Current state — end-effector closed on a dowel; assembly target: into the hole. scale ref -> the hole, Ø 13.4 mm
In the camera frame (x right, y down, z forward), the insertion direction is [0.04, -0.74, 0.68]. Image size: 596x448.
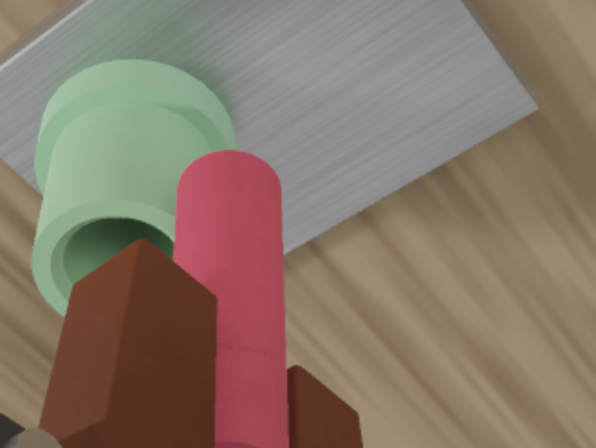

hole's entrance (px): [121, 271]
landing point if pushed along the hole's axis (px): [229, 190]

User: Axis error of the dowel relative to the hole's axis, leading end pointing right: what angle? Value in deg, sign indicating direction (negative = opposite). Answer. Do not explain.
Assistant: -1

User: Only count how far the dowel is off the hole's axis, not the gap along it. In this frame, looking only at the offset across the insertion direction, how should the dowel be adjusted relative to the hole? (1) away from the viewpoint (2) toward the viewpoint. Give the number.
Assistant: 1
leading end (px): [229, 192]

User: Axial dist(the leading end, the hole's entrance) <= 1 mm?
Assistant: yes
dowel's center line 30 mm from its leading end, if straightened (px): [219, 402]
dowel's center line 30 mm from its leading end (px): [226, 408]
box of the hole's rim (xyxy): [62, 224, 181, 315]

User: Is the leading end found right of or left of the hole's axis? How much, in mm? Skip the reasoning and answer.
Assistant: right, 10.8 mm

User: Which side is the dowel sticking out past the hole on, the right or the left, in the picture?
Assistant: right
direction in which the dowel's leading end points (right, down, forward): [0.02, -0.75, 0.66]
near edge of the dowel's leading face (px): [234, 150]

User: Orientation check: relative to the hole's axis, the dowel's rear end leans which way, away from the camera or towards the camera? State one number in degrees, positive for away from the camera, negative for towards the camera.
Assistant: 1
